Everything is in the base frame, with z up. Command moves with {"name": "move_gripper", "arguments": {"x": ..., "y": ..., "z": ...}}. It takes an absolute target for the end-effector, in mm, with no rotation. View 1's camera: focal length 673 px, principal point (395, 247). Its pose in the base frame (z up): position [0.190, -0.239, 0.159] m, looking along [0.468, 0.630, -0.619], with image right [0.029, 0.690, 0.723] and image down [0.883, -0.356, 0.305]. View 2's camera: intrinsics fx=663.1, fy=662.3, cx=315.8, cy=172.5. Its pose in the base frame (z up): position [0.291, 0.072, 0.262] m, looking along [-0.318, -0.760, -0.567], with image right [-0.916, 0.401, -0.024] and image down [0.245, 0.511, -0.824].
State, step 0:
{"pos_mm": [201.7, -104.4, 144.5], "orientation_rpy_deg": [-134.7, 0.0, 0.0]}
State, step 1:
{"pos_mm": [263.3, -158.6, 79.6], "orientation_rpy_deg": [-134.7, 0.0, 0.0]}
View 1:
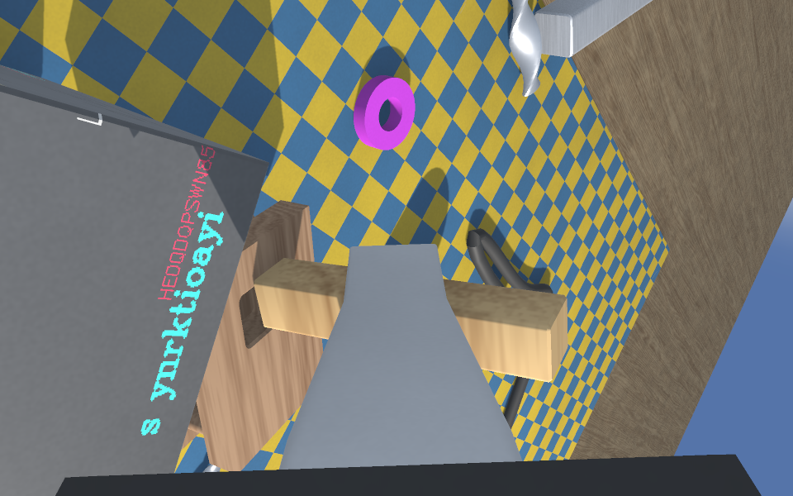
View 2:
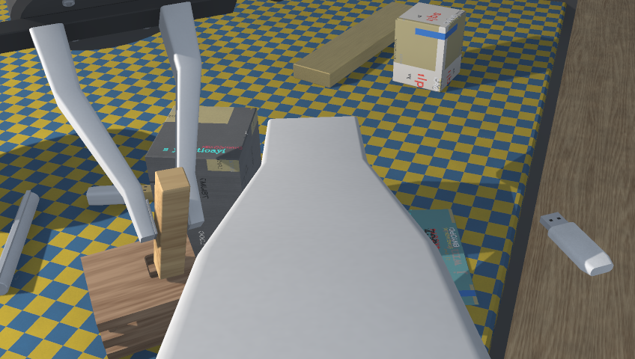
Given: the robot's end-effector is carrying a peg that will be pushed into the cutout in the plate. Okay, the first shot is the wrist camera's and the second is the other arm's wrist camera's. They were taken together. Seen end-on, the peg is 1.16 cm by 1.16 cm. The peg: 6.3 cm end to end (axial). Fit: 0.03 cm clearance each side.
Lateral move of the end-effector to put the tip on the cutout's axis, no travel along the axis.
{"name": "move_gripper", "arguments": {"x": 265.9, "y": -162.1, "z": 80.6}}

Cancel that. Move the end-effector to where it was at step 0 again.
{"name": "move_gripper", "arguments": {"x": 201.7, "y": -104.4, "z": 144.5}}

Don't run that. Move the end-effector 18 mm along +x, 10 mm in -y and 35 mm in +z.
{"name": "move_gripper", "arguments": {"x": 281.3, "y": -168.6, "z": 114.6}}
